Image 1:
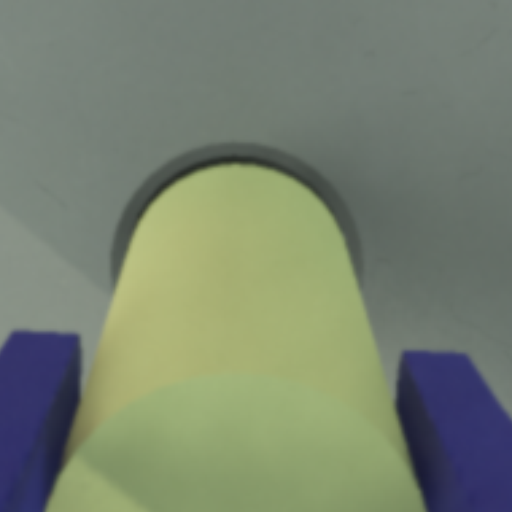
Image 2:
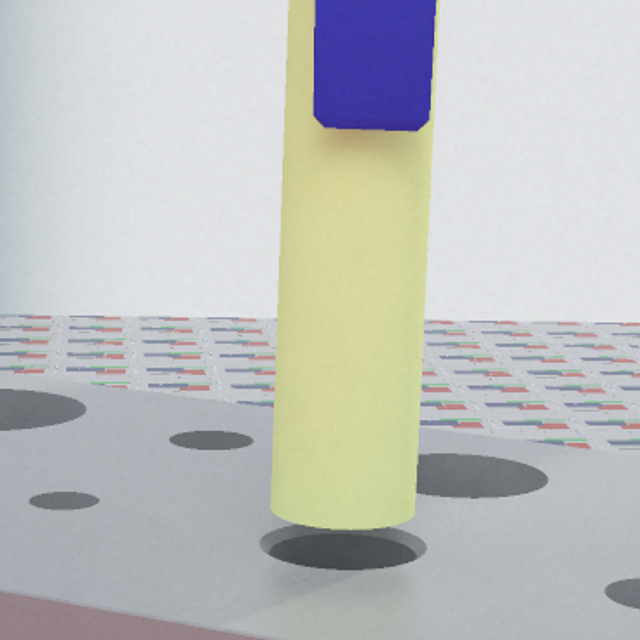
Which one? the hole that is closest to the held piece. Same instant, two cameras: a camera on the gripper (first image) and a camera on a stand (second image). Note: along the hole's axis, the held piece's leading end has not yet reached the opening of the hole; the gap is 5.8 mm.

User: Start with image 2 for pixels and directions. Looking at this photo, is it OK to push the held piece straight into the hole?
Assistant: Yes. It's lined up and straight, so push it straight in.
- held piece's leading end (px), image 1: (238, 275)
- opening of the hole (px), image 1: (237, 268)
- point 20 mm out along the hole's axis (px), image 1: (237, 305)
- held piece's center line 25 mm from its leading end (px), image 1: (238, 326)
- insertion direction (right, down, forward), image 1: [-0.08, -0.25, 0.96]
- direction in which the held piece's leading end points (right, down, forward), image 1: [-0.08, -0.26, 0.96]
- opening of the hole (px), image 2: (343, 544)
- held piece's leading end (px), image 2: (342, 509)
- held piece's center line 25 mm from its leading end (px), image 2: (349, 354)
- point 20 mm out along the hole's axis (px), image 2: (347, 422)
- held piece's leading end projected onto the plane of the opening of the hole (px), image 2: (341, 544)
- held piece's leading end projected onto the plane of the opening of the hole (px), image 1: (238, 266)
